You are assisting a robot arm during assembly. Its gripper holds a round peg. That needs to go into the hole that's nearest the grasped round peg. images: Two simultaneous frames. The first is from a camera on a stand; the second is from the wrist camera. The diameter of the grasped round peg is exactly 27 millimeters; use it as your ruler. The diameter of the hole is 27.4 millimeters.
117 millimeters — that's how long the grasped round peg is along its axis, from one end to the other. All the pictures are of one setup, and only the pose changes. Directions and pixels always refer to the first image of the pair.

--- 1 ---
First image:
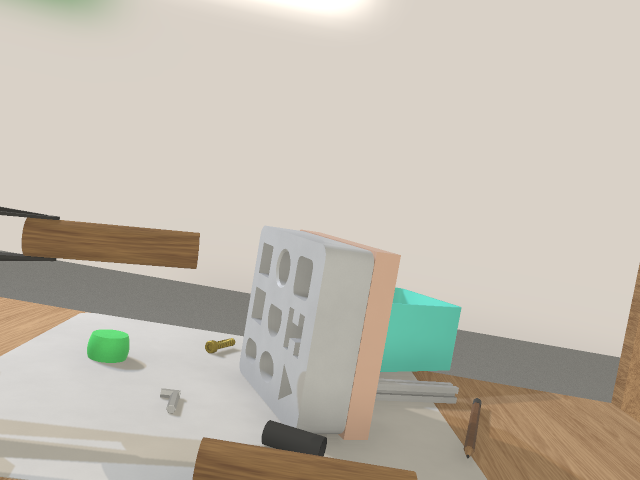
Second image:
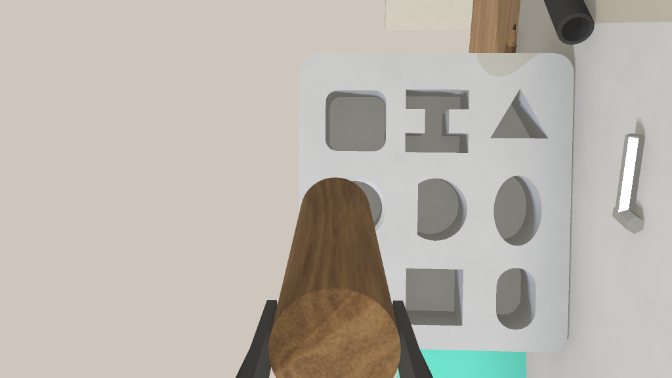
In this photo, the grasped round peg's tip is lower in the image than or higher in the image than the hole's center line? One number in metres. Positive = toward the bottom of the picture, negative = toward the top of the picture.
-0.0052

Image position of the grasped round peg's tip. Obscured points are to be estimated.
(197, 250)

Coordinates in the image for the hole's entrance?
(282, 268)

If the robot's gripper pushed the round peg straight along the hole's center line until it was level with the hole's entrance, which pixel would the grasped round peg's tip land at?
(285, 261)

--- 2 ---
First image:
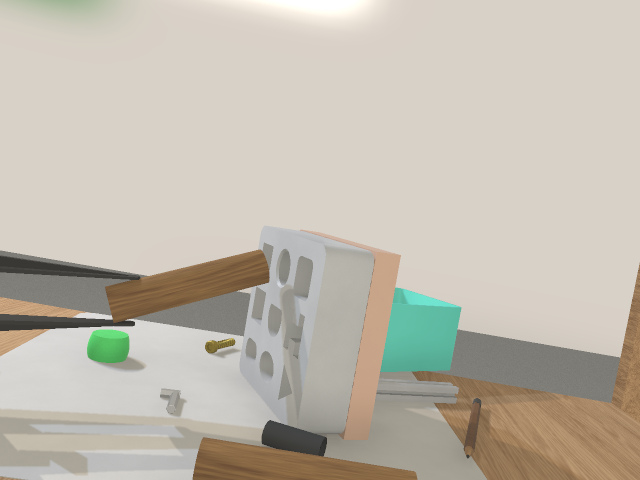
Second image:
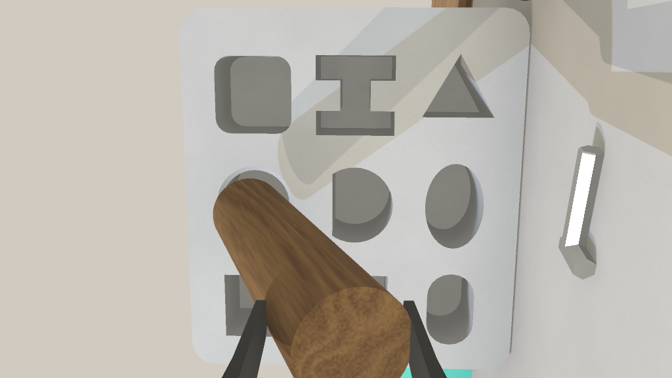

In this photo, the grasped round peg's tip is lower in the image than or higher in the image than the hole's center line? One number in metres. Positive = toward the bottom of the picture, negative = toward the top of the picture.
0.0002

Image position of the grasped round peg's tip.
(263, 266)

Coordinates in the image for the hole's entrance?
(282, 268)

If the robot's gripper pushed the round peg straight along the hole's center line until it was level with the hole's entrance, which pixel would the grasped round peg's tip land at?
(282, 268)
